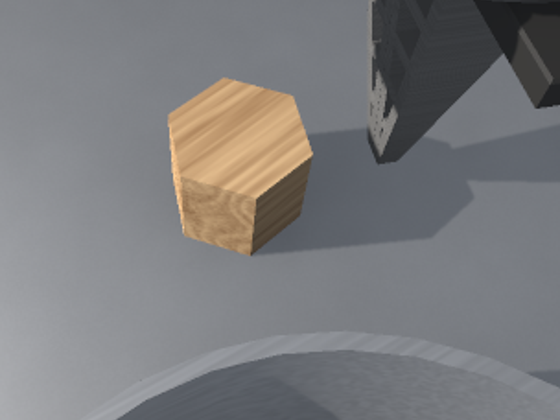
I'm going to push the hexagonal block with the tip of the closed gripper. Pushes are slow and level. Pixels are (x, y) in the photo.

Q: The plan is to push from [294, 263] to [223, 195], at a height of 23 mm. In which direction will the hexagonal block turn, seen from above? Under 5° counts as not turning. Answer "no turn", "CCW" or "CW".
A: CW
